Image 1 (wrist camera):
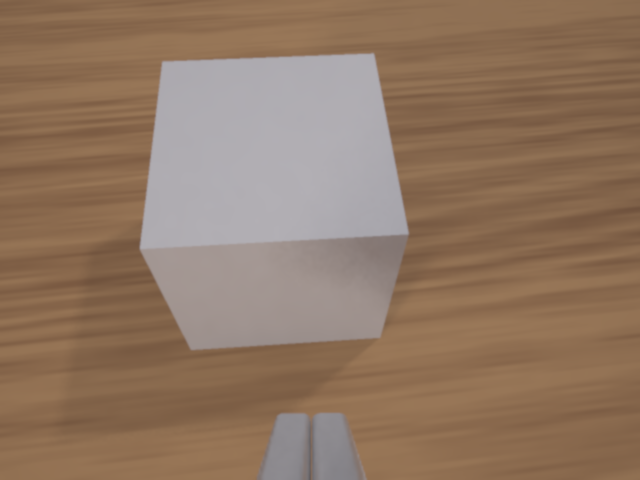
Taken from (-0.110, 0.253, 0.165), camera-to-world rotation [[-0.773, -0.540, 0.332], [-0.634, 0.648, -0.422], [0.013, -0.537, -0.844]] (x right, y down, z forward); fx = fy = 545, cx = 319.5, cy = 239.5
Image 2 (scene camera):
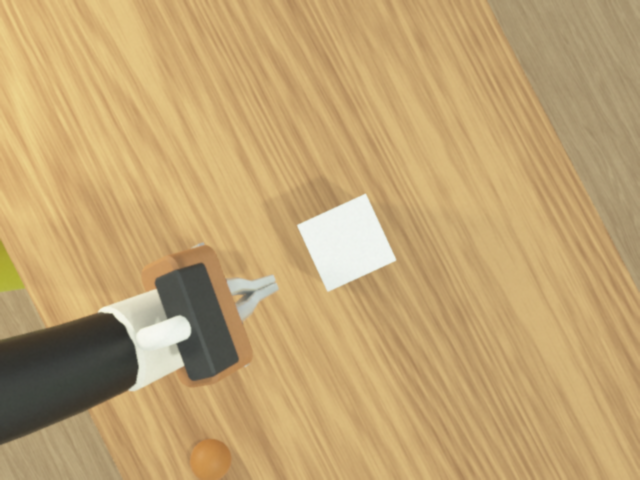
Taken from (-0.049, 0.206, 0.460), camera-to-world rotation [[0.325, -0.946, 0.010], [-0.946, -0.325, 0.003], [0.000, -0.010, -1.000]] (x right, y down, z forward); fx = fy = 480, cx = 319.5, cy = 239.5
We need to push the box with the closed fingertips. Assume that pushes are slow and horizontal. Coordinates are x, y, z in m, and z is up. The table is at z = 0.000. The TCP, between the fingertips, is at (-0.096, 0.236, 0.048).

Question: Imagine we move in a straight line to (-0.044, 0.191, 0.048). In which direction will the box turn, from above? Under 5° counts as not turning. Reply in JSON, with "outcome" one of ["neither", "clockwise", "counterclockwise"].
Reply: {"outcome": "neither"}

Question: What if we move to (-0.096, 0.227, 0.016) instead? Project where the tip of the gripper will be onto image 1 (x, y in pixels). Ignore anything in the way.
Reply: (332, 452)

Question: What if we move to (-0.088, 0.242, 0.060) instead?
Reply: (257, 443)

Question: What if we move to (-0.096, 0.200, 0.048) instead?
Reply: (411, 327)

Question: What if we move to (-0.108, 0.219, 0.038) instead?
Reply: (399, 440)
